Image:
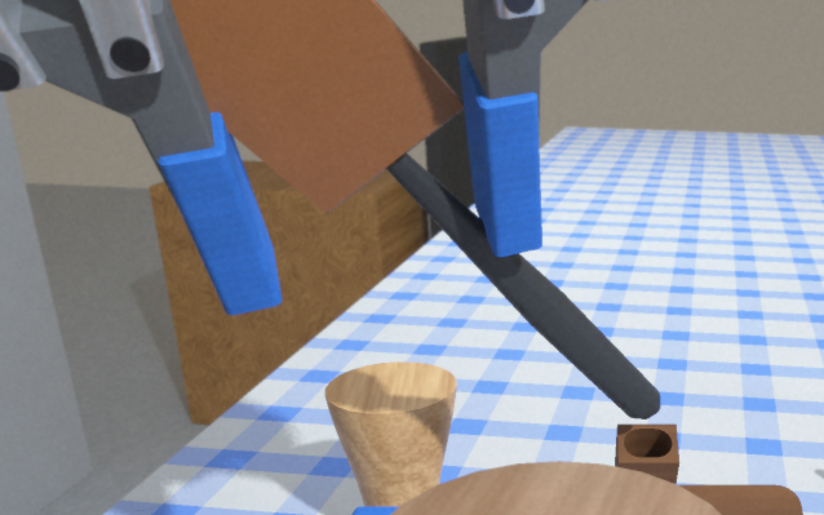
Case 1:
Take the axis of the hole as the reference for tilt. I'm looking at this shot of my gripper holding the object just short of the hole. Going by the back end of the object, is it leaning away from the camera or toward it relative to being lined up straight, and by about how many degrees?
Toward the camera, 11°
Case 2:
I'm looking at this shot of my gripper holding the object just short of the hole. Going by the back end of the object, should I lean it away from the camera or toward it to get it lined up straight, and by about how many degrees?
Away from the camera, 11°
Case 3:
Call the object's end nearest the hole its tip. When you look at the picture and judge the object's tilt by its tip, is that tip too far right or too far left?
The tip is too far right.
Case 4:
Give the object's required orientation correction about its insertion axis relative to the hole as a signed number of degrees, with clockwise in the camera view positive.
18°
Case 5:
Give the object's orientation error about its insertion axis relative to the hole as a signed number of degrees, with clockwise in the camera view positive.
-18°
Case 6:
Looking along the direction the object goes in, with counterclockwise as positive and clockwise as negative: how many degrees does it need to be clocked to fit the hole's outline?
-18°
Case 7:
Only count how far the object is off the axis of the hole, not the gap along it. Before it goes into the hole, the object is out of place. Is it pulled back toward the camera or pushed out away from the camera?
Pushed out
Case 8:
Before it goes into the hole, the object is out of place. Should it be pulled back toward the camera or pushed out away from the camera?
Pulled back
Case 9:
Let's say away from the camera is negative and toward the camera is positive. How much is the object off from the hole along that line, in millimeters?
-2 mm
